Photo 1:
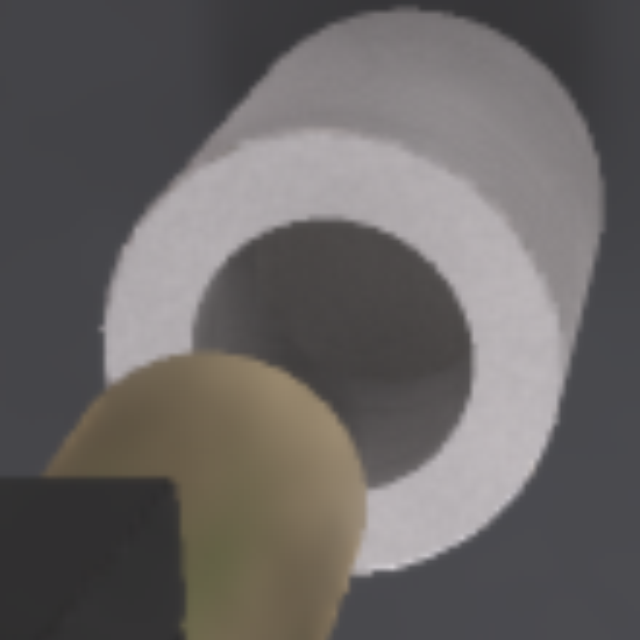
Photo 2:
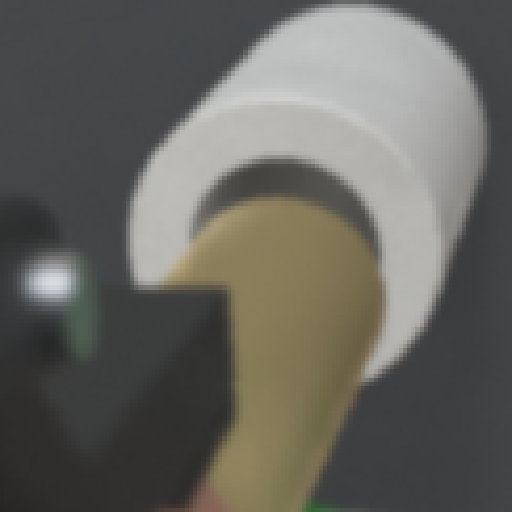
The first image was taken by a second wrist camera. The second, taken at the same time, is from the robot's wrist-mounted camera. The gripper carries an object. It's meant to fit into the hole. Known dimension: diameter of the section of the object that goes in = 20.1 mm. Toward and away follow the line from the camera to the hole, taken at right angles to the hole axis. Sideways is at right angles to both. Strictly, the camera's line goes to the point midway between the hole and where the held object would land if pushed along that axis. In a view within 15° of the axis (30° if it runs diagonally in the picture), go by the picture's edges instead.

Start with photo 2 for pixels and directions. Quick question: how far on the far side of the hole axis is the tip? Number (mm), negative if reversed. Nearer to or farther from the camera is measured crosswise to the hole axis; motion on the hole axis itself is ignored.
-4.7
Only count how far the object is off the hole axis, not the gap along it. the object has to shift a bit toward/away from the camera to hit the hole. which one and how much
away, 4.7 mm
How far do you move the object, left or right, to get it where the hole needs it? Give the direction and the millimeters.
2.3 mm left
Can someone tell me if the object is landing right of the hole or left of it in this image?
It's landing right of it.
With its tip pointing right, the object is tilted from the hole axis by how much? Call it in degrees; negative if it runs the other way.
1
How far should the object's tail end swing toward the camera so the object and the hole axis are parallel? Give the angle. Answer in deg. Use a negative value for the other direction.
0
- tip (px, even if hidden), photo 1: (219, 490)
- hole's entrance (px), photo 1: (332, 358)
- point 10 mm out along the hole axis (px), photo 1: (313, 394)
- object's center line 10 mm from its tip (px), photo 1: (195, 536)
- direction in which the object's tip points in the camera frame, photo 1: [-0.02, -0.36, 0.93]
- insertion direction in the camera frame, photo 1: [-0.01, -0.36, 0.93]
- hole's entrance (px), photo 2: (285, 251)
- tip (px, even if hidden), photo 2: (287, 293)
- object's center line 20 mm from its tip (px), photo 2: (245, 360)
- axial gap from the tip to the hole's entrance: 23.9 mm
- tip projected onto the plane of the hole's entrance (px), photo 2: (325, 227)
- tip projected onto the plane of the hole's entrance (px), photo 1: (273, 393)
